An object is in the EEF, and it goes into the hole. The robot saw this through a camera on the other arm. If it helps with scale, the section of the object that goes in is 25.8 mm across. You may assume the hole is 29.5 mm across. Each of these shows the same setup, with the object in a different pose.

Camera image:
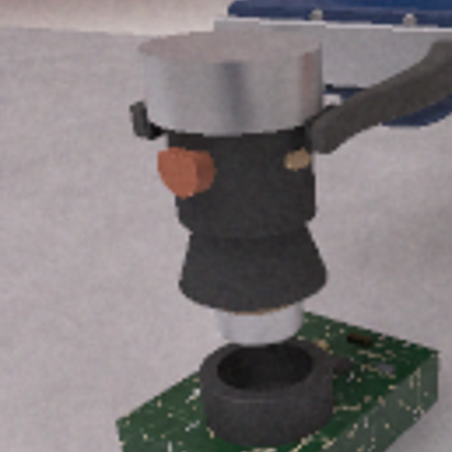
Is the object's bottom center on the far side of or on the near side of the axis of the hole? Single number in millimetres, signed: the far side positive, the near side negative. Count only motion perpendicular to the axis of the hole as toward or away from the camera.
-1
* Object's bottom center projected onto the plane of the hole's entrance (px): (263, 367)

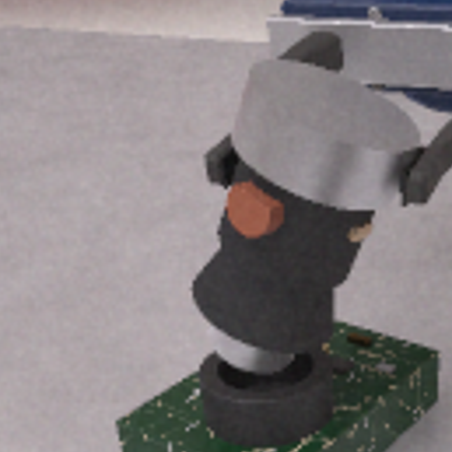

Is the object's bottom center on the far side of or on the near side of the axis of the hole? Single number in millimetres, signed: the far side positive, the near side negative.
-2
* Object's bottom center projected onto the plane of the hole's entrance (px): (253, 370)

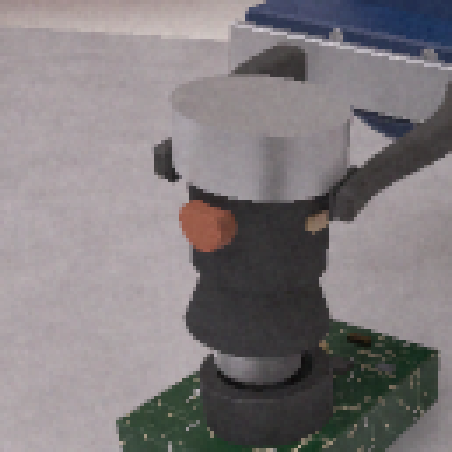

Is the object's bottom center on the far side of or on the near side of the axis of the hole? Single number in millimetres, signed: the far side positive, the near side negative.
-1
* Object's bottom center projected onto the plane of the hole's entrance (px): (259, 368)

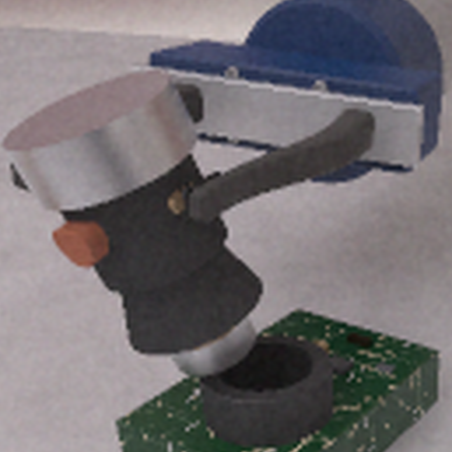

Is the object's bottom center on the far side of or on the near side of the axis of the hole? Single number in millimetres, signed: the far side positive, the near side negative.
6
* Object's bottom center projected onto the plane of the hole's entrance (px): (218, 361)

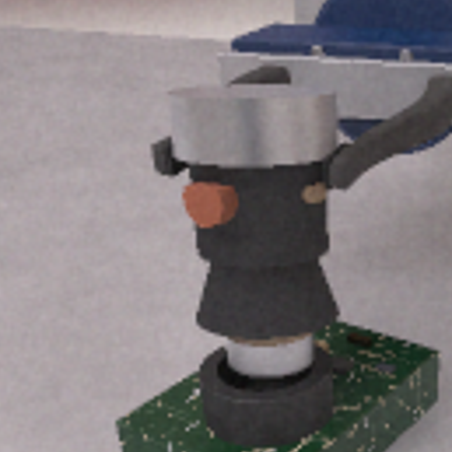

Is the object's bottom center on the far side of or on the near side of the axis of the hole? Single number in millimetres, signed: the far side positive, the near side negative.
0
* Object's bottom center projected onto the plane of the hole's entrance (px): (272, 366)

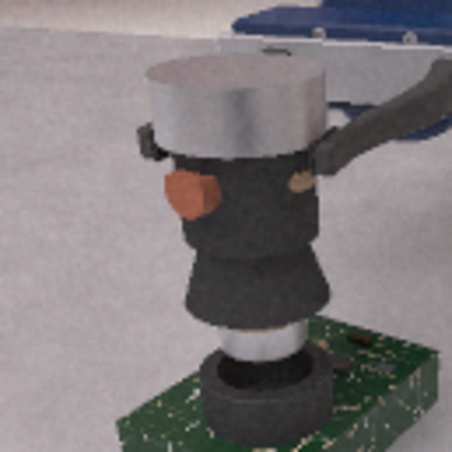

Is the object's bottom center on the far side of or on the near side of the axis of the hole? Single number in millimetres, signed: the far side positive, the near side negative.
0
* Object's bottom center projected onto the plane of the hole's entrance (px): (265, 365)

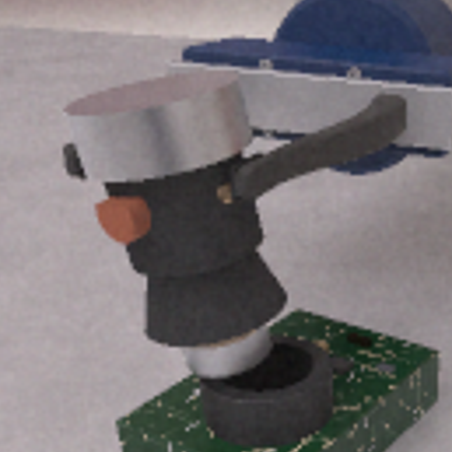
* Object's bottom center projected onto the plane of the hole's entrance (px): (231, 367)

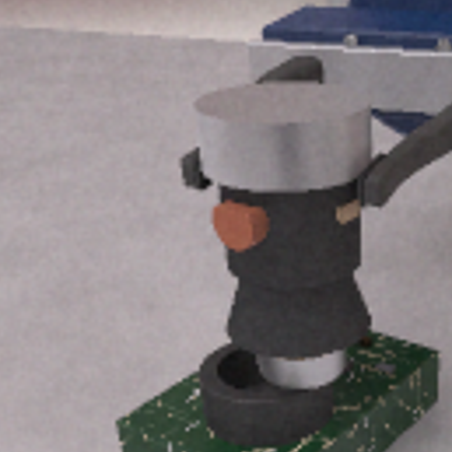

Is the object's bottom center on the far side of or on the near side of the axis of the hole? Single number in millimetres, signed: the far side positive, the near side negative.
-5
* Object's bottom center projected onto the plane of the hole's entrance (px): (303, 371)
